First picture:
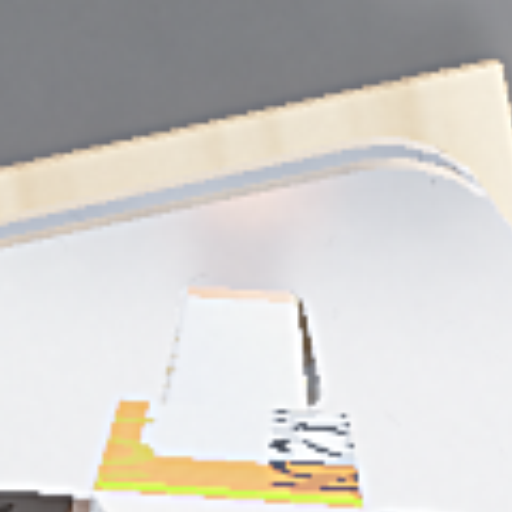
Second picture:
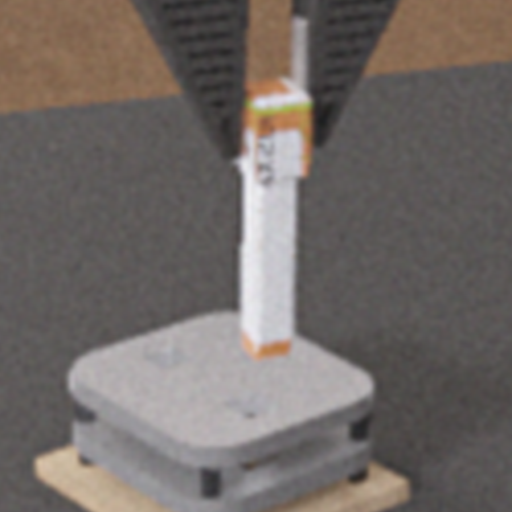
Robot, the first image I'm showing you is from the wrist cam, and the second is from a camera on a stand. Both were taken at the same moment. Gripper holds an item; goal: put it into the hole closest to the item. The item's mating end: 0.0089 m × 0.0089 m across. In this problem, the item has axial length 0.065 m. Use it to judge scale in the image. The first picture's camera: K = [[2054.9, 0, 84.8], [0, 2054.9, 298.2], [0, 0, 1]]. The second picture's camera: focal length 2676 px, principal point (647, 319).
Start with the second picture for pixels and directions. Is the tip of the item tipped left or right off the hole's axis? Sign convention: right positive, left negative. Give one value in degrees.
-1
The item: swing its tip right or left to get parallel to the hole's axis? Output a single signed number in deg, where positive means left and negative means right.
-1
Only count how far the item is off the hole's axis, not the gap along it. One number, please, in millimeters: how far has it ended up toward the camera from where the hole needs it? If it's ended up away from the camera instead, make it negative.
+4 mm
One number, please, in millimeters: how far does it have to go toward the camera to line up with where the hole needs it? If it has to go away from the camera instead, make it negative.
-4 mm
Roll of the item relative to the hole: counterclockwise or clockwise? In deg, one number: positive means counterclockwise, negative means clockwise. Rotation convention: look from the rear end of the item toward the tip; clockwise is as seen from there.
-16
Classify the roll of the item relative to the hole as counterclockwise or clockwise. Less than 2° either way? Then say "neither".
clockwise
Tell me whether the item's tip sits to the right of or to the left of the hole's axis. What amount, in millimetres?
4 mm right
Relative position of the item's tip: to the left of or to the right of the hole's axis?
right
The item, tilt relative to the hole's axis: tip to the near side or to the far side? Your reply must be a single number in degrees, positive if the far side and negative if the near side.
1
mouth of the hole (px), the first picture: (254, 359)
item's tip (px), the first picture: (235, 346)
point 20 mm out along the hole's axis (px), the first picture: (254, 421)
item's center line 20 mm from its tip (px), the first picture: (232, 407)
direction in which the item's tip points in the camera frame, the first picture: [0.08, -0.18, 0.98]
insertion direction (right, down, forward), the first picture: [0.08, -0.21, 0.97]
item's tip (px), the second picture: (267, 349)
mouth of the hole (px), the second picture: (251, 404)
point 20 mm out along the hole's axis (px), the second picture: (252, 328)
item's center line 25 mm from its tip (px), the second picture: (269, 252)
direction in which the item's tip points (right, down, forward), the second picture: [-0.08, 0.89, 0.44]
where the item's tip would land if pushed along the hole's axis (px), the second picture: (266, 412)
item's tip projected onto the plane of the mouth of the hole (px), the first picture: (237, 301)
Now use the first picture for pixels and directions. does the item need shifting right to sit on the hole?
yes
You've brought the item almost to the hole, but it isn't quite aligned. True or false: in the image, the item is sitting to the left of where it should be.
True
